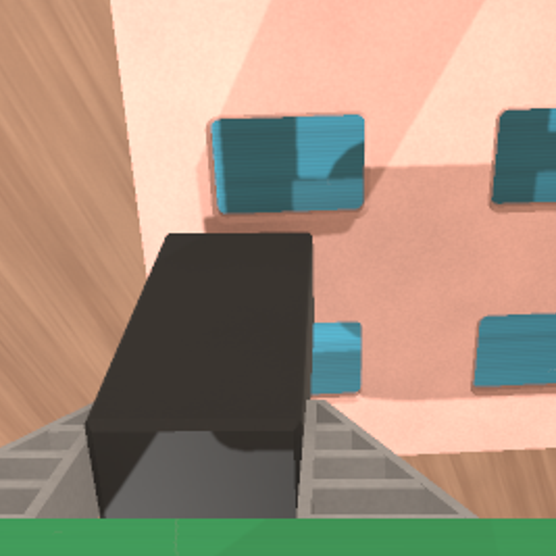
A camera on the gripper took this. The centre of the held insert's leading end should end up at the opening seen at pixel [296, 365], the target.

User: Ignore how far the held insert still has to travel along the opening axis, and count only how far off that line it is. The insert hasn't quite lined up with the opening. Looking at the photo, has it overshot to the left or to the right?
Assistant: It has overshot to the left.
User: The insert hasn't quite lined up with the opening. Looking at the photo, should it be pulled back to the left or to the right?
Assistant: It should be pulled back to the right.
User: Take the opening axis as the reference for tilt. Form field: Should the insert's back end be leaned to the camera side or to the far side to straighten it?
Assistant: The back end should be leaned 3° to the far side.
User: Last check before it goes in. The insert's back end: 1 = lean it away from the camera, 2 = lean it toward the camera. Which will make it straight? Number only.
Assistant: 1
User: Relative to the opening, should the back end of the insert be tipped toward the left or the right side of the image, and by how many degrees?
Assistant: Toward the right side, 4 degrees
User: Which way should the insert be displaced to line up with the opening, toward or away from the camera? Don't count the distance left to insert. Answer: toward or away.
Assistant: away
